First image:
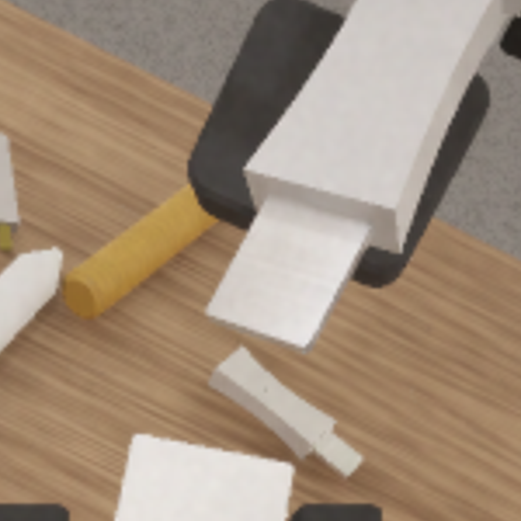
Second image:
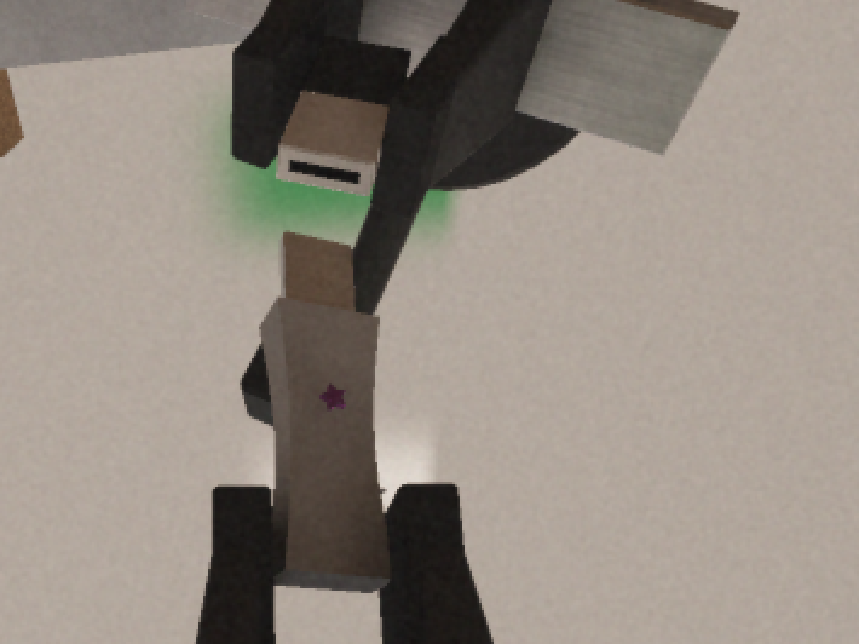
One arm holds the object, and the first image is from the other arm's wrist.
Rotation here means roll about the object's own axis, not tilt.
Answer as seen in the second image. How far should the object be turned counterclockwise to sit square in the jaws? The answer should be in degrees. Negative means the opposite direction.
19

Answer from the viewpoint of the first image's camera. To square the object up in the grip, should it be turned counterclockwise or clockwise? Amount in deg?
19° clockwise

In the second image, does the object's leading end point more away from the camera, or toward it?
away

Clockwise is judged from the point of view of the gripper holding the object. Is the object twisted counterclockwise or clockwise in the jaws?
clockwise
